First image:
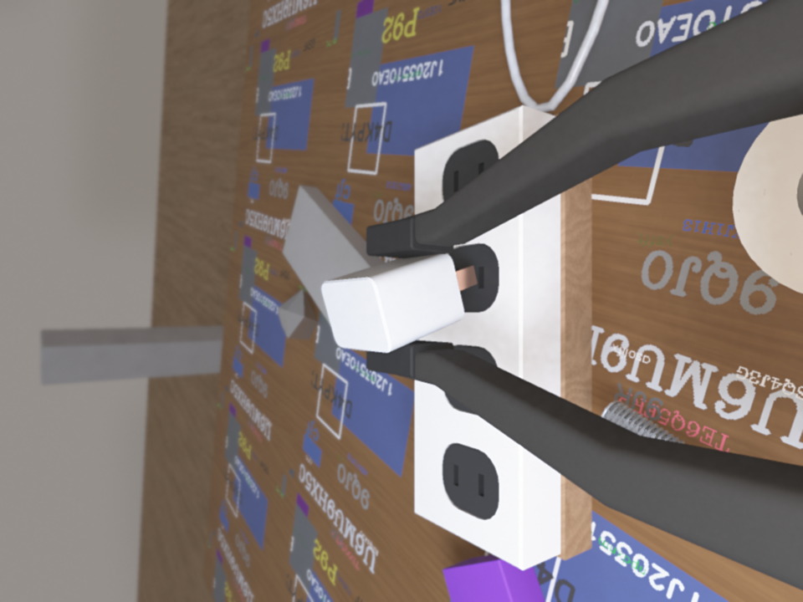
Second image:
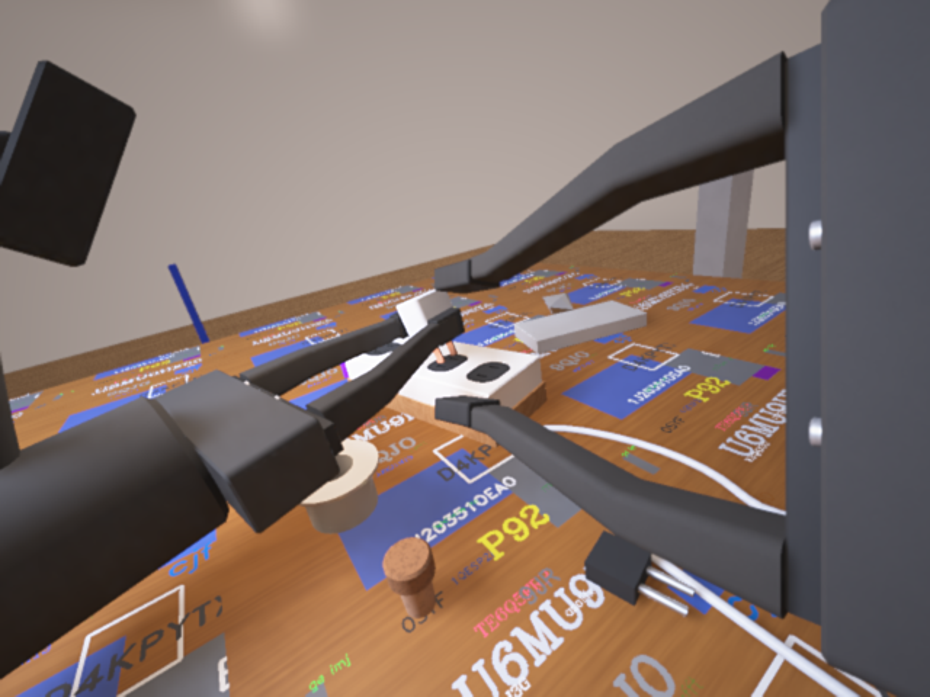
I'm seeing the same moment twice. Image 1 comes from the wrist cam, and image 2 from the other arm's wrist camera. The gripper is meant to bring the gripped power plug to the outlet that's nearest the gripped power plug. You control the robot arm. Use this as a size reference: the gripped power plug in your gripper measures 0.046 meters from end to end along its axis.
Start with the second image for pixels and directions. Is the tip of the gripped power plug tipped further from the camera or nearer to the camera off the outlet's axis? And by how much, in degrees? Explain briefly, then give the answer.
If it were straight, the gripped power plug would be seen about 67° from end-on
It's seen about 79° from end-on
Its rear end leans 79 - 67 = 12° further from the camera, so its tip points nearer to the camera
So: 12° nearer
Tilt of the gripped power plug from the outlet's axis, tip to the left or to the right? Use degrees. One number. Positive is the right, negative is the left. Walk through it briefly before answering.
Tip at (448, 358)
30 mm back along its center line: (430, 318)
If it were straight, that would be at (440, 316)
The difference has a component of 10.3 px to the left
At about 1.53 px/mm, that's 10.3 / 1.53 = 6.7 mm
Its rear end leans asin(6.7 / 30) = 13° that way, so its tip points to the right
So: 13
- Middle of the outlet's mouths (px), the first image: (468, 278)
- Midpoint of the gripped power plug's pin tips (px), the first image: (461, 275)
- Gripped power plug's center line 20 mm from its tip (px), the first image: (418, 291)
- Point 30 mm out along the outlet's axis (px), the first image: (397, 275)
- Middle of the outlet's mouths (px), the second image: (447, 362)
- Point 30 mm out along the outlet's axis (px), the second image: (439, 321)
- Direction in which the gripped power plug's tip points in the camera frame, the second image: [0.39, 0.90, 0.19]
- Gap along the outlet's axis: 2.8 mm
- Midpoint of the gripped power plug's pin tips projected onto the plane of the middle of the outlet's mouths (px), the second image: (449, 362)
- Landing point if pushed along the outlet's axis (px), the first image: (467, 275)
